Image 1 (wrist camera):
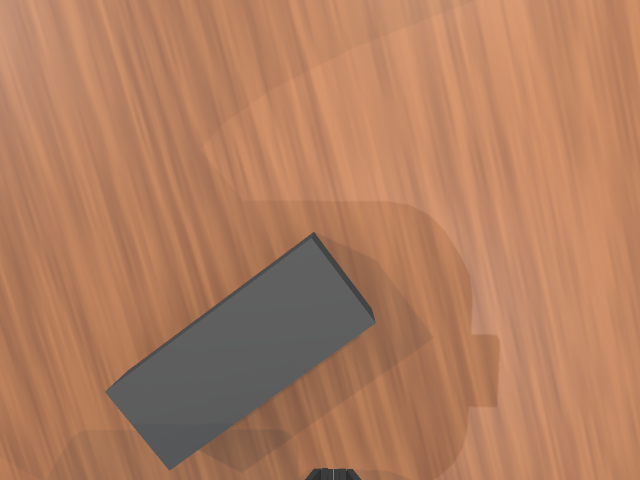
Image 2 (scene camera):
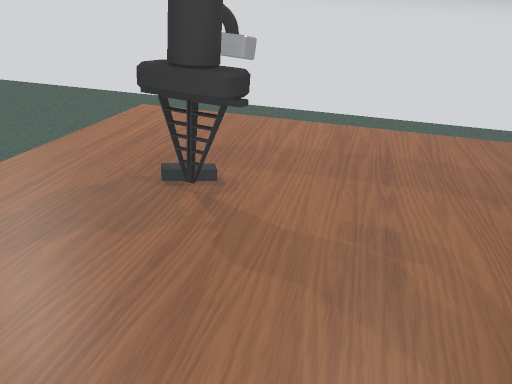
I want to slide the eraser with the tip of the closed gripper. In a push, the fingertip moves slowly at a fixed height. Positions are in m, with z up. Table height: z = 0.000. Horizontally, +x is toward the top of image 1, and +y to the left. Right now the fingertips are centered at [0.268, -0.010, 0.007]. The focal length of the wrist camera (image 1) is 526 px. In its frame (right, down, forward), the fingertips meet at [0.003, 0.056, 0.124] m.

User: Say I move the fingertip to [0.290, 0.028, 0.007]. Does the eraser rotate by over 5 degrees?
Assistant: Yes

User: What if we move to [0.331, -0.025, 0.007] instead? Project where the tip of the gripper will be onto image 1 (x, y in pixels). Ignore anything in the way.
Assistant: [401, 211]
